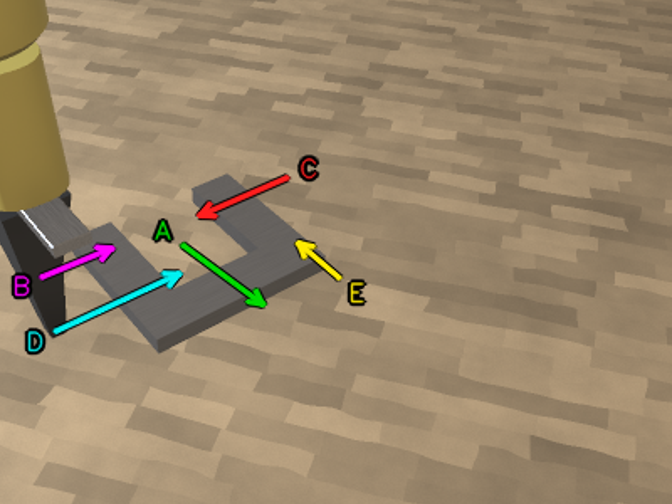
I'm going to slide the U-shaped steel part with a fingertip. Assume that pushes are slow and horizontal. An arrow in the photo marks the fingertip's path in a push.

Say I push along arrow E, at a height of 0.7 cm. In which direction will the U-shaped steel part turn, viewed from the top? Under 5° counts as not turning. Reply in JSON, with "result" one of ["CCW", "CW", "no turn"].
{"result": "CCW"}
